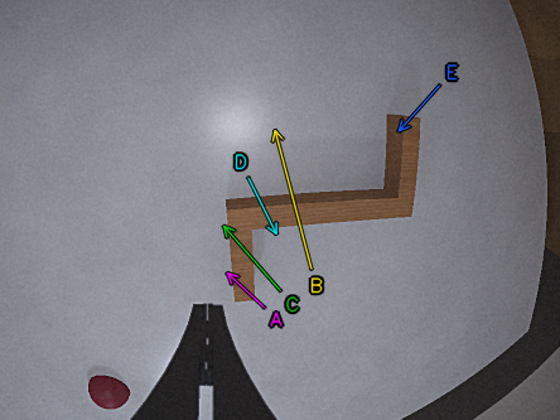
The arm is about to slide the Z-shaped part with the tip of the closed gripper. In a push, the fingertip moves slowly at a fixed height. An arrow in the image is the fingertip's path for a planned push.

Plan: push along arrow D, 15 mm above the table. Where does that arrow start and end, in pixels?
From (248, 177) to (276, 233)

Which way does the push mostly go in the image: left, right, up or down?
down

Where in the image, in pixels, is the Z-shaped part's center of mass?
(325, 206)

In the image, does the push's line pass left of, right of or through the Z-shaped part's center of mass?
Left of it

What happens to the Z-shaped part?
It slides, and turns counterclockwise by about 15° (seen from above).
